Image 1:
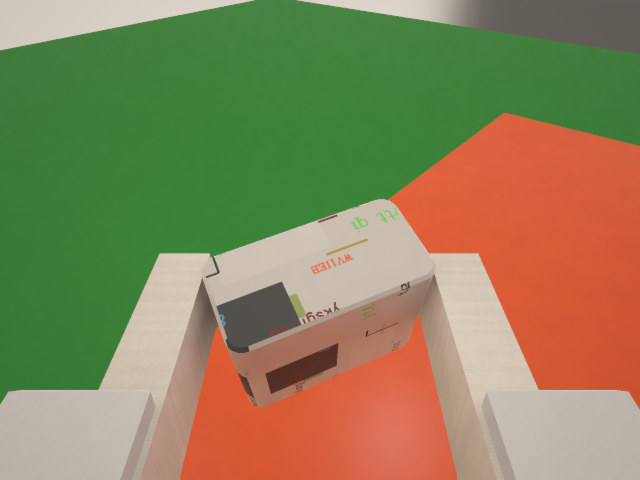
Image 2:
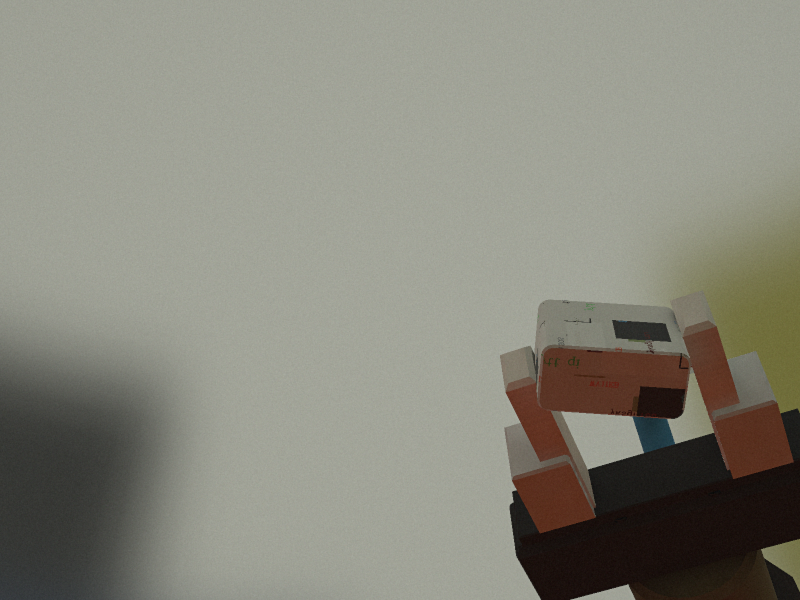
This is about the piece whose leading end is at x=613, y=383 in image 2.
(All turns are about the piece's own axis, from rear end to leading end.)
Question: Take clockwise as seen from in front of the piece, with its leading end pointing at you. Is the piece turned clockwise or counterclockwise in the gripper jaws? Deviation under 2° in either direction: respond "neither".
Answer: clockwise
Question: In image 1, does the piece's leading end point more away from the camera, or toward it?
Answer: away
